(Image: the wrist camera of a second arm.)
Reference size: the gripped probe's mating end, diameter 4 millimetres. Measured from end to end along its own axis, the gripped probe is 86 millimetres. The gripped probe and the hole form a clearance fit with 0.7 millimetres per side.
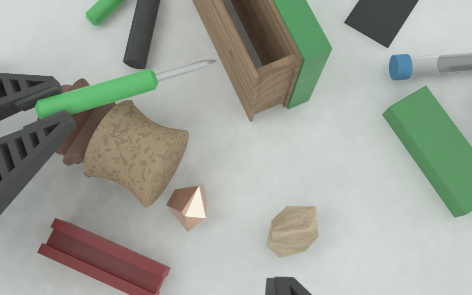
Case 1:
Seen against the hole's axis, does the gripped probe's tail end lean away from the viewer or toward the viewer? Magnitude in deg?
toward, 4°
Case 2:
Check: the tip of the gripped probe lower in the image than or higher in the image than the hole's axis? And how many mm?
0 mm
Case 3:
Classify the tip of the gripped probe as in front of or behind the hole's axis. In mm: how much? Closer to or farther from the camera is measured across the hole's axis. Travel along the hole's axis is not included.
Hard to tell from this view: probably between 16 mm in front and 4 mm in front. I'd look again from closer, or from another side.
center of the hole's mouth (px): (231, 54)
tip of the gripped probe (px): (216, 60)
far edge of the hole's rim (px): (230, 54)
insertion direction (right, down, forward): [0.91, -0.39, 0.11]
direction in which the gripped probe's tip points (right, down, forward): [0.93, -0.31, 0.19]
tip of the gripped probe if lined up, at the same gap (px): (214, 61)
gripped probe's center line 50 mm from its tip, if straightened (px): (120, 99)
